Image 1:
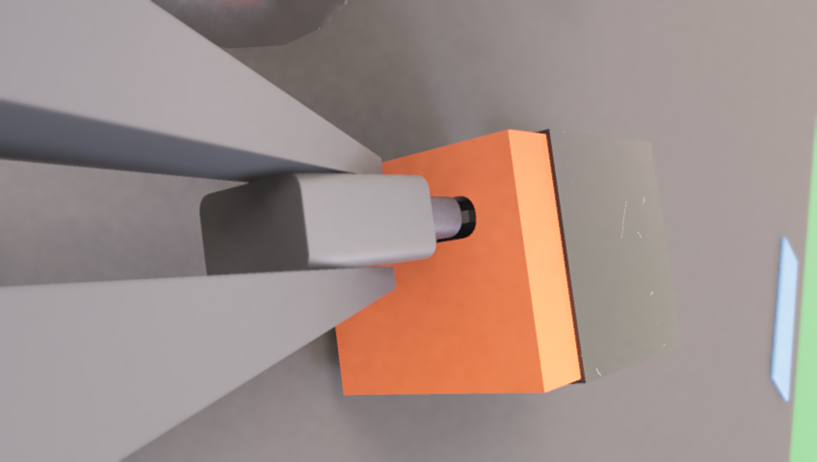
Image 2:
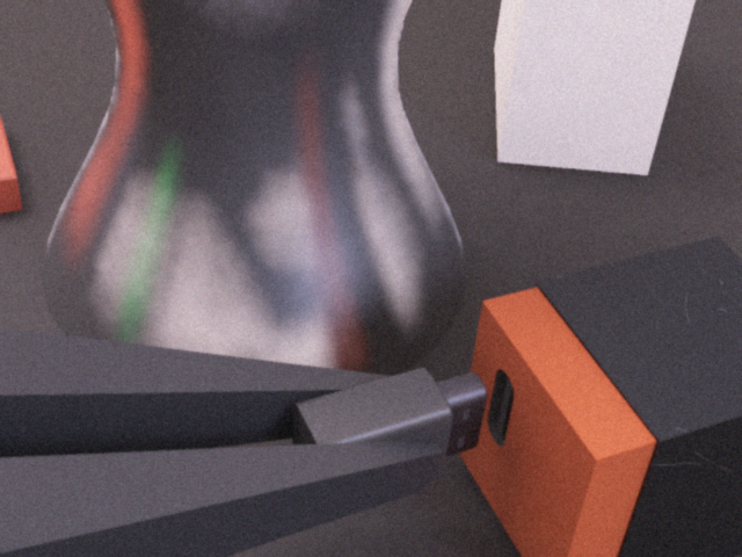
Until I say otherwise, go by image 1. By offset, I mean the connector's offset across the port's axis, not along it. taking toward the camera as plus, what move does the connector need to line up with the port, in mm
-1.5 mm

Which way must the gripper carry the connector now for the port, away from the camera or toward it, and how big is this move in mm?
Away from the camera, 1.5 mm.

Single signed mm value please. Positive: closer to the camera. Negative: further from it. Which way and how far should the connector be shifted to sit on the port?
-1.5
